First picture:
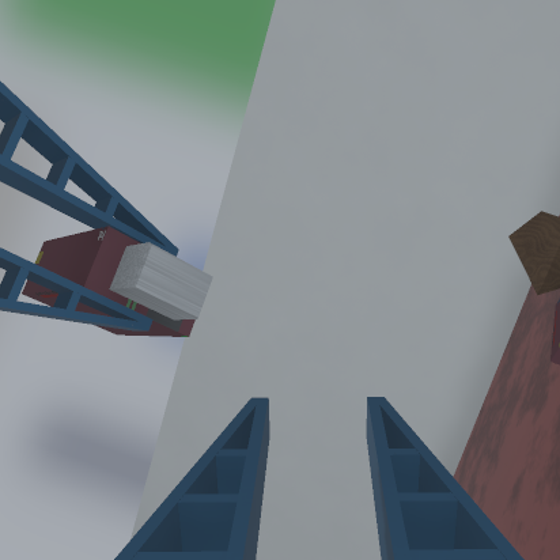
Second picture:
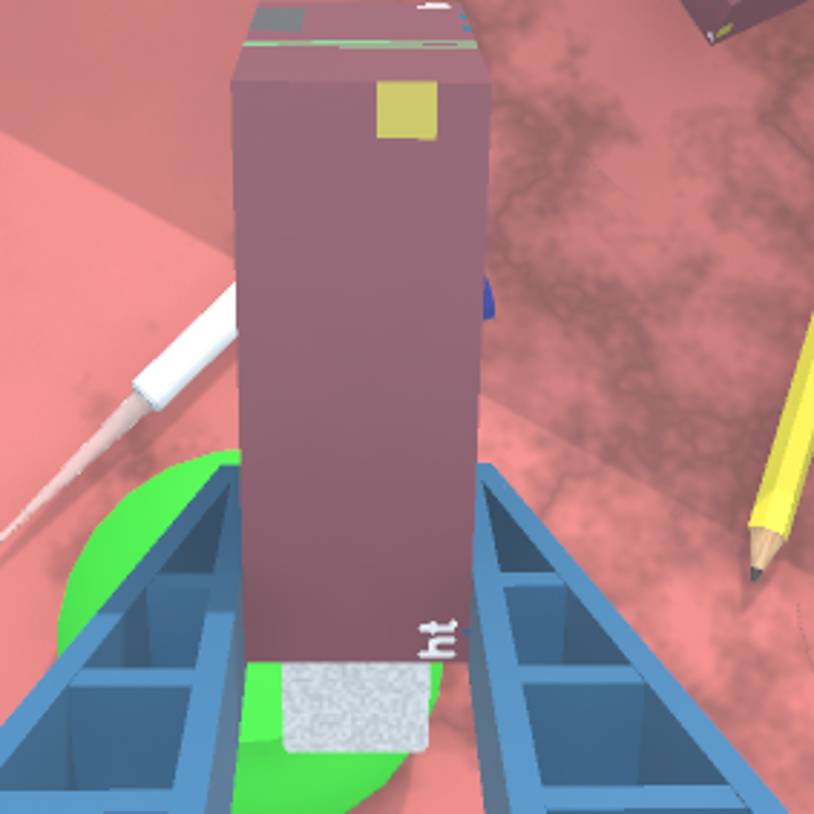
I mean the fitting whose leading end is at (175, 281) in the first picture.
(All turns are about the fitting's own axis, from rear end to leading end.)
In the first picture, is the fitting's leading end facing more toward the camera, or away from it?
Toward
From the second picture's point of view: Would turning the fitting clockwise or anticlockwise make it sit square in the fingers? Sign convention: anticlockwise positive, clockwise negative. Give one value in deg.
0
